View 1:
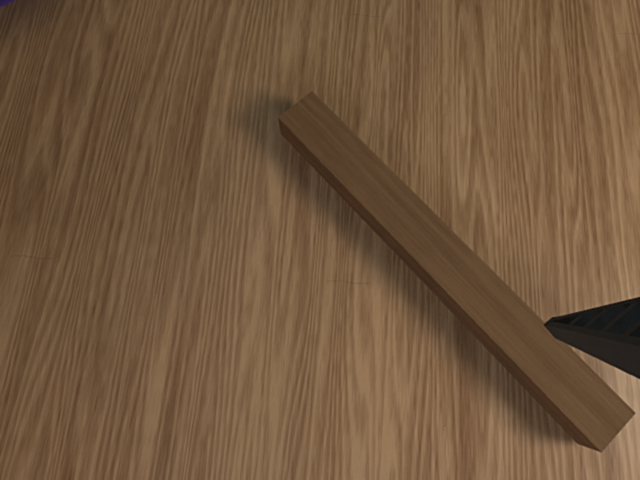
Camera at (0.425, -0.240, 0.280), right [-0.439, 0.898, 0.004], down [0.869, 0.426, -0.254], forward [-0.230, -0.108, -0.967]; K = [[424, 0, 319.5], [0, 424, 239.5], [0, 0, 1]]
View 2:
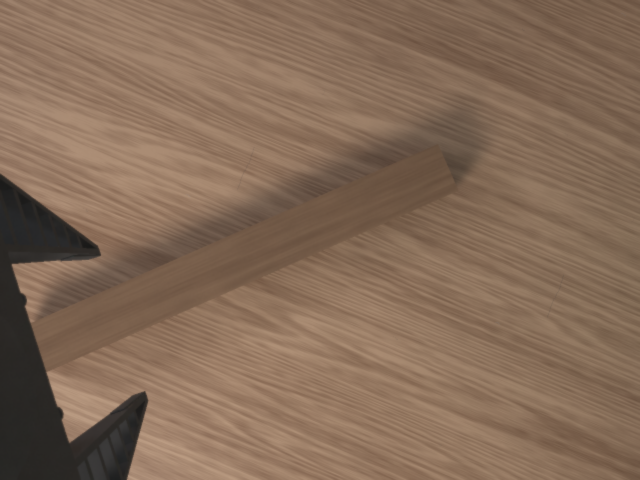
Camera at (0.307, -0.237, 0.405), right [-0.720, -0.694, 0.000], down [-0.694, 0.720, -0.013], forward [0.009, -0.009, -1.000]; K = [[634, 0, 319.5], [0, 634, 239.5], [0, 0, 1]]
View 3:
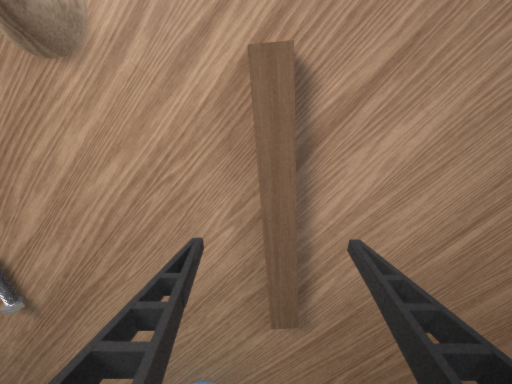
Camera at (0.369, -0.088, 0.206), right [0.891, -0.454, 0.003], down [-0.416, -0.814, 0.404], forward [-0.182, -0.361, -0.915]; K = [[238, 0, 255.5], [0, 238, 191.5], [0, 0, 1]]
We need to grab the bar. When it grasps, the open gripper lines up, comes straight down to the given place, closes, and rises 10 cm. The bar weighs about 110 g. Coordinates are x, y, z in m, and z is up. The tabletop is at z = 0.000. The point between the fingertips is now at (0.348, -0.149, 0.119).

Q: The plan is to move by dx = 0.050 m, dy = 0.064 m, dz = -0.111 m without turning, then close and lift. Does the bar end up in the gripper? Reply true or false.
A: true

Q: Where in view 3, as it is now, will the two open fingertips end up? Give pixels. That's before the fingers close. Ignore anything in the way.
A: (245, 61) and (332, 63)

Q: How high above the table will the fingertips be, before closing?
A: 0.008 m
